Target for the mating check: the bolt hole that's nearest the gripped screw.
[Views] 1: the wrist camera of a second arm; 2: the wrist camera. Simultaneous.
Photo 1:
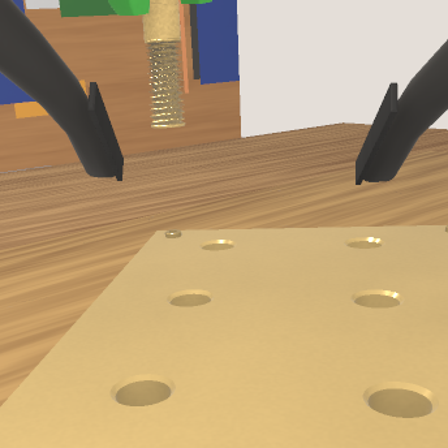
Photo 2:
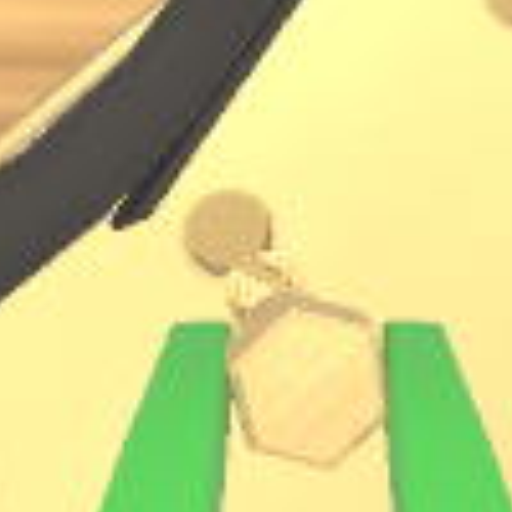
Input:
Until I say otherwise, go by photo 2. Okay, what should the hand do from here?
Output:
Move the gripped screw 2.9 mm down in the image. Then guide it straight in.
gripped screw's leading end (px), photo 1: (168, 126)
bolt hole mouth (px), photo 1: (190, 297)
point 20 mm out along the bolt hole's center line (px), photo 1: (182, 187)
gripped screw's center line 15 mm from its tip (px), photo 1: (161, 27)
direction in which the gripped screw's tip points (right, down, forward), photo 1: [0.06, 0.92, 0.39]
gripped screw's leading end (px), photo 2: (264, 288)
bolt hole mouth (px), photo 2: (230, 238)
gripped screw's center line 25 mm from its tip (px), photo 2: (308, 382)
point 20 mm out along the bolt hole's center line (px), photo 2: (250, 294)
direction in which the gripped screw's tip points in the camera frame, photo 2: [-0.13, -0.17, 0.98]
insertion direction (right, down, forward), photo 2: [-0.11, -0.18, 0.98]
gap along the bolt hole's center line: 29.9 mm
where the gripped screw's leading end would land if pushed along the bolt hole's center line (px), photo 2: (232, 205)
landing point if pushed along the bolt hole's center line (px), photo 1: (181, 293)

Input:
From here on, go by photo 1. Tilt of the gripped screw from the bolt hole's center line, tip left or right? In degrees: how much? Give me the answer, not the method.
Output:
left, 1 degree
